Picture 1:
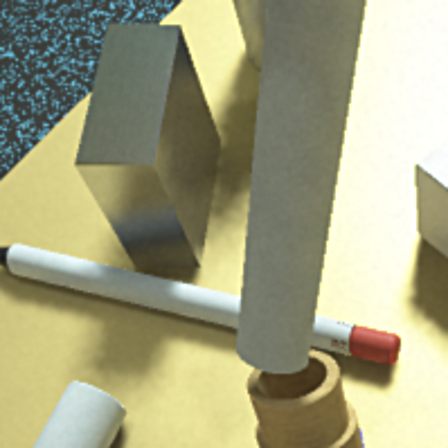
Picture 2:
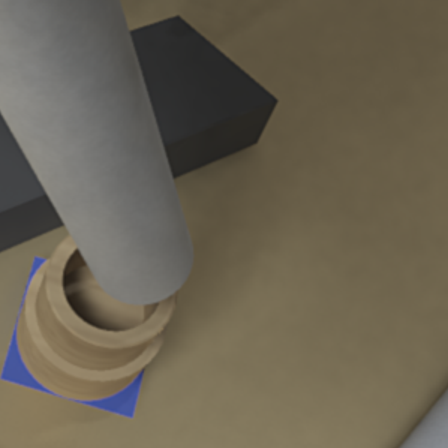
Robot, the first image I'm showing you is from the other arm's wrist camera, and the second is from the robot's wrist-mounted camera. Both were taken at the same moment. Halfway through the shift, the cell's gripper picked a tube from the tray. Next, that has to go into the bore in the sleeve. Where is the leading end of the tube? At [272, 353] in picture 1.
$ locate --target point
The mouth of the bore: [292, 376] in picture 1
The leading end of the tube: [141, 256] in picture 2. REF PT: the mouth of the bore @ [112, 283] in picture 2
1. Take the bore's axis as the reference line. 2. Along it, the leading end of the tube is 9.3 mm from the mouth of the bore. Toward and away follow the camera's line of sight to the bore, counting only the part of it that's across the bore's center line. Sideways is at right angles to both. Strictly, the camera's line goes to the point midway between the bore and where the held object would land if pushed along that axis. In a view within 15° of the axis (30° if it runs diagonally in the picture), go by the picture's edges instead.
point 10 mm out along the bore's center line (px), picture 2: [123, 263]

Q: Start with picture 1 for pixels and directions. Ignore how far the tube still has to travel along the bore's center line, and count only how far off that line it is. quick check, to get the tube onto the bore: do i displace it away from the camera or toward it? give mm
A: away from the camera, 2.1 mm

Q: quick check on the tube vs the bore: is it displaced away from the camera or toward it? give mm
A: toward the camera, 2.1 mm
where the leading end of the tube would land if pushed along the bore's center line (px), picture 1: [282, 384]

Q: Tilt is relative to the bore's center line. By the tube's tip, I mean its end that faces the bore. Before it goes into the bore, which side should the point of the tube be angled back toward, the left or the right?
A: It should be angled back toward the right.

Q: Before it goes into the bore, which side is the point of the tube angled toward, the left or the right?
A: It's angled toward the left.
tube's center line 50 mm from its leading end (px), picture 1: [300, 130]
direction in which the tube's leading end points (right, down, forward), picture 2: [0.31, 0.35, 0.88]
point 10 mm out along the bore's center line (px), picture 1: [283, 343]

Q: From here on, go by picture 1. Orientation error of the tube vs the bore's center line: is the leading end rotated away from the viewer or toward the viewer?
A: toward

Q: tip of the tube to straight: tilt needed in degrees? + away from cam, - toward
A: +2°
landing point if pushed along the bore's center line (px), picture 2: [130, 275]
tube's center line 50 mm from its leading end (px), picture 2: [79, 111]

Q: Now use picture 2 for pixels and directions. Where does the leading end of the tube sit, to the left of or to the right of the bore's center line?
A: right

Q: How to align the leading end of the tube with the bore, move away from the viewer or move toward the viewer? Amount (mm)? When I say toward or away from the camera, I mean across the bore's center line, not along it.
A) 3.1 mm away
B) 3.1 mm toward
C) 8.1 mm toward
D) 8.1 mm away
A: B

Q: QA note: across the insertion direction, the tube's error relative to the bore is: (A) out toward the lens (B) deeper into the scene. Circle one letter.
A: B
